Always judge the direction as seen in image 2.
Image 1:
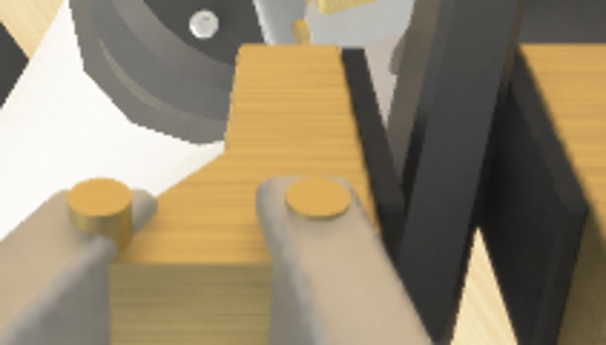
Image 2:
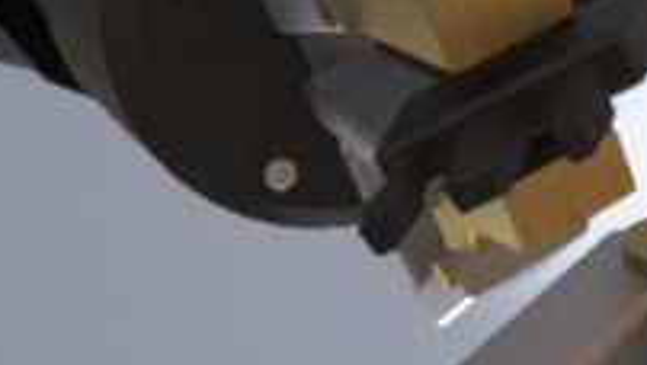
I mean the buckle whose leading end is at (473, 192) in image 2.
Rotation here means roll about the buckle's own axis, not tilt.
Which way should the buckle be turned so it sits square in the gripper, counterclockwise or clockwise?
Clockwise

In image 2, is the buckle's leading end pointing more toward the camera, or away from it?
Toward

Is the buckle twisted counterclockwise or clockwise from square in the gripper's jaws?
Counterclockwise
